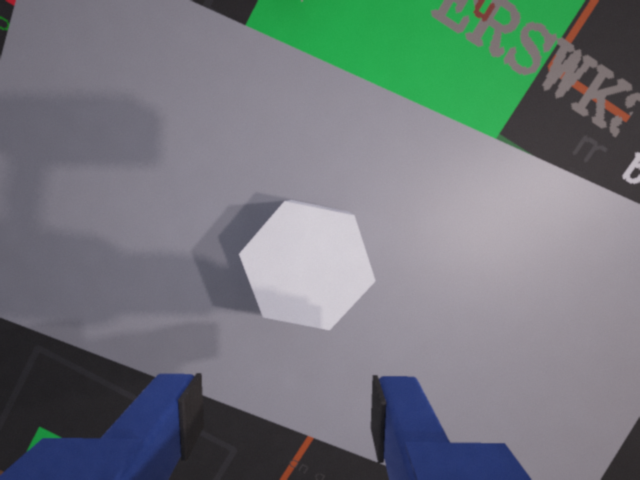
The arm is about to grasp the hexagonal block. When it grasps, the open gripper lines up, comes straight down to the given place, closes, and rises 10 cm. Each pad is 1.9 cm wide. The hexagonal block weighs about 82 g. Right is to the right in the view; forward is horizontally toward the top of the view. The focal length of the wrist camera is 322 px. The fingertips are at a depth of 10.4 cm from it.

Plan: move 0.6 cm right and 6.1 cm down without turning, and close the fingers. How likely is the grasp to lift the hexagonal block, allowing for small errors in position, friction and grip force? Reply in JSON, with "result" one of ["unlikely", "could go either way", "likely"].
{"result": "could go either way"}

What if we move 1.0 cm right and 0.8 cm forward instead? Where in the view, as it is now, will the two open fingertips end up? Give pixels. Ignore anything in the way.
[233, 377] and [403, 379]

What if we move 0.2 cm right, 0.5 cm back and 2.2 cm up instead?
[181, 472] and [393, 474]

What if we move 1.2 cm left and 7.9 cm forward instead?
[148, 144] and [337, 146]

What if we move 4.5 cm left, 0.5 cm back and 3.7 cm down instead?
[130, 356] and [254, 357]

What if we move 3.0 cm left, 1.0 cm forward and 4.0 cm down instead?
[166, 320] and [289, 321]

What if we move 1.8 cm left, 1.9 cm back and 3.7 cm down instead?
[195, 385] and [316, 386]
